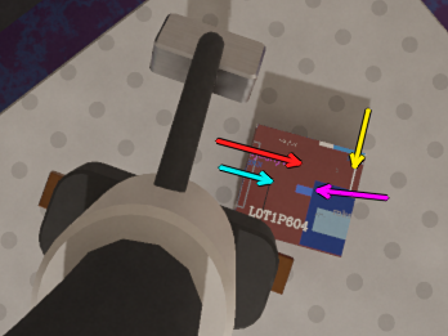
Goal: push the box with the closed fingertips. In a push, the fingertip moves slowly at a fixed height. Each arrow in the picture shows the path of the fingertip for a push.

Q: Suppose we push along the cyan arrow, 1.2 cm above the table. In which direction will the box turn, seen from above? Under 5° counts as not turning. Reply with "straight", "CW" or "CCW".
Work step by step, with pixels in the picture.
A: The push goes from (221, 167) to (270, 181).
In the picture, it goes mostly right.
The center of mass is at (297, 188).
The push's line passes through the center of mass.
Pushing right, through the center of mass, slides it with almost no turn.
Answer: straight
